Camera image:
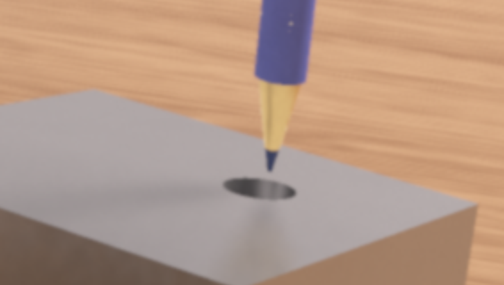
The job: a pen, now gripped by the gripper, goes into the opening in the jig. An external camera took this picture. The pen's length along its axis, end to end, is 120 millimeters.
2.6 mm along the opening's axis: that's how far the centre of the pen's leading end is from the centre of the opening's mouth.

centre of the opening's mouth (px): (259, 188)
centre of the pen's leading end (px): (269, 170)
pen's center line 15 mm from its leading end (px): (280, 74)
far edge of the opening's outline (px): (261, 178)
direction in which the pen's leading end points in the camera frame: [-0.16, 0.90, 0.41]
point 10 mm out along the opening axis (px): (267, 123)
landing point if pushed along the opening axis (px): (267, 187)
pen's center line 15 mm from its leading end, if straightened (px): (281, 72)

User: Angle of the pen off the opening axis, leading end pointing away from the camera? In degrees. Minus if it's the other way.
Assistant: 5
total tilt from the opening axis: 5 degrees
